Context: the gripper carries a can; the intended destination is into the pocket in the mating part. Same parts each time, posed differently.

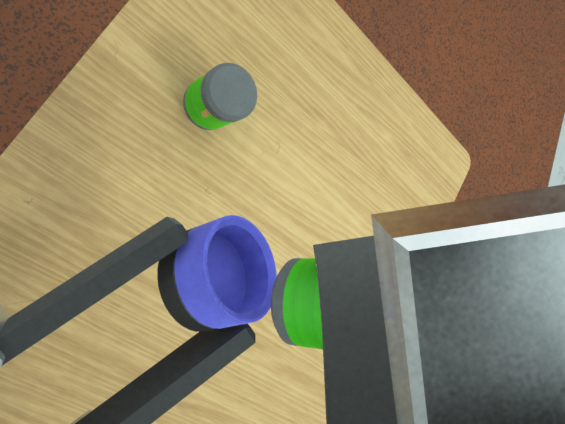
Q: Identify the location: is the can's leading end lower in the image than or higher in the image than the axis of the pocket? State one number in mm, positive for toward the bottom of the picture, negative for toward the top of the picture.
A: 14.9

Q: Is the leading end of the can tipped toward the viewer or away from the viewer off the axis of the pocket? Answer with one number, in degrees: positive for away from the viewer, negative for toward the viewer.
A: -2

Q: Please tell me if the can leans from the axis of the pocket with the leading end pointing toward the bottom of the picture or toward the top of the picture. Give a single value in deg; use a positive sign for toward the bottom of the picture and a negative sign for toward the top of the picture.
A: -14

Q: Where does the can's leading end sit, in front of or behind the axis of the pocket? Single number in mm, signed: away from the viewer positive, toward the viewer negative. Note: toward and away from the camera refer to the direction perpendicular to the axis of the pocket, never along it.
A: 4.1
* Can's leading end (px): (290, 300)
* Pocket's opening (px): (244, 267)
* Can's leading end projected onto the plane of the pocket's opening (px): (260, 306)

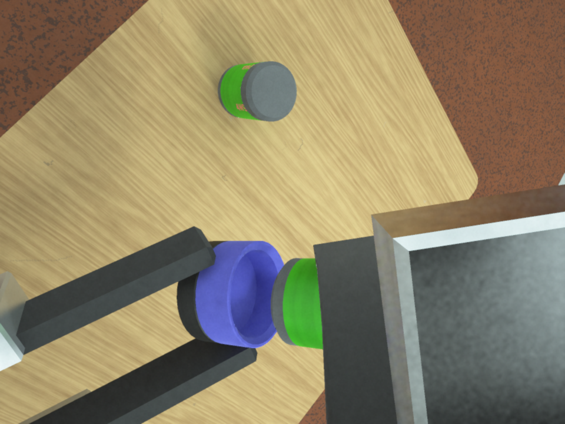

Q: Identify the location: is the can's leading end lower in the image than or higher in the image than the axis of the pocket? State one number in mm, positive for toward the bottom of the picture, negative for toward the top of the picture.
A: 1.7

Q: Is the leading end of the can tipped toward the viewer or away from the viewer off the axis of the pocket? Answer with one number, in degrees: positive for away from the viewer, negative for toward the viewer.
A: 0

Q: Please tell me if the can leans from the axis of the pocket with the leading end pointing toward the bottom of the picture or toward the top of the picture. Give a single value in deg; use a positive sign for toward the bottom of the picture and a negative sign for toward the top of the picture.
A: 0

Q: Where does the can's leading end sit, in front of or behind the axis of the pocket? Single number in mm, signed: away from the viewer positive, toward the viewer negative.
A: -3.8
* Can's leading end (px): (290, 300)
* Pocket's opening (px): (261, 293)
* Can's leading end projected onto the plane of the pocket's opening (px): (254, 297)

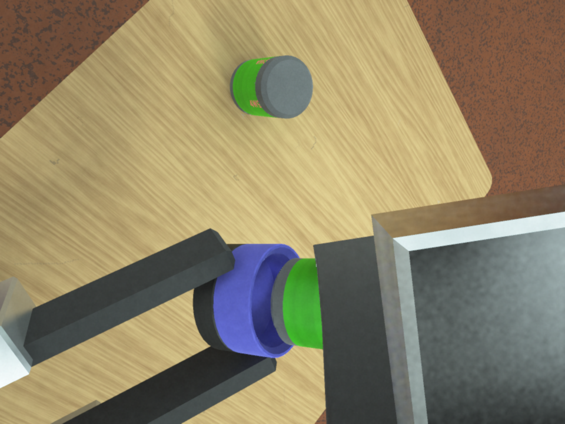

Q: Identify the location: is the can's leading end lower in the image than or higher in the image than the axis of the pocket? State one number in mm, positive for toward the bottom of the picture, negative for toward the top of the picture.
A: 0.0

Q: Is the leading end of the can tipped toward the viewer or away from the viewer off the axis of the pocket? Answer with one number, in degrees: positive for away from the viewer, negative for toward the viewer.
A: 0

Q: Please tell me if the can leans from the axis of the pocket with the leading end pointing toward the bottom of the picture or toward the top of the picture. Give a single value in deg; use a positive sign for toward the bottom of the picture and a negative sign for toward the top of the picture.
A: 0

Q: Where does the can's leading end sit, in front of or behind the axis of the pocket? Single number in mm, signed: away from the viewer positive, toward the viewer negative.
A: 0.0
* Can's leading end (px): (290, 300)
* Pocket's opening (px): (281, 299)
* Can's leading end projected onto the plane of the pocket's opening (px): (281, 299)

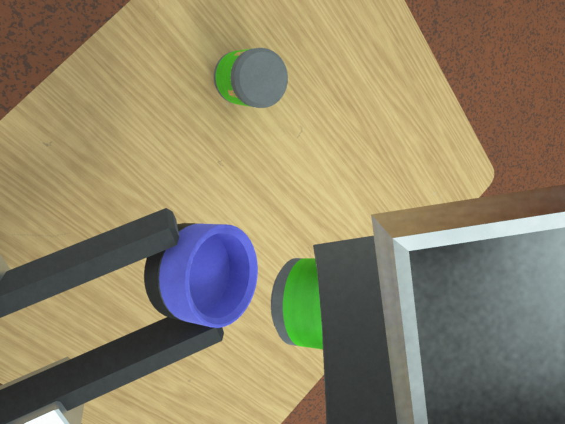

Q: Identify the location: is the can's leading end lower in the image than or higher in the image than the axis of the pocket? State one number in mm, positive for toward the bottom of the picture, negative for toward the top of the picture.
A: 5.5

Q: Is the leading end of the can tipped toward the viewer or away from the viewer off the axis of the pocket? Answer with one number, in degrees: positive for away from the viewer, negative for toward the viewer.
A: -5

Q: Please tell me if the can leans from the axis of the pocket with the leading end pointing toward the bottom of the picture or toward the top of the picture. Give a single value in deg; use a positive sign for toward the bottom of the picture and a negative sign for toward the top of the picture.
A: 4

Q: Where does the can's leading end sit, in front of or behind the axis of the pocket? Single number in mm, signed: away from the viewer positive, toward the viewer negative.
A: 3.0
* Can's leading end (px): (290, 300)
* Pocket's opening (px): (225, 275)
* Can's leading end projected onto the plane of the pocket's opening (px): (228, 290)
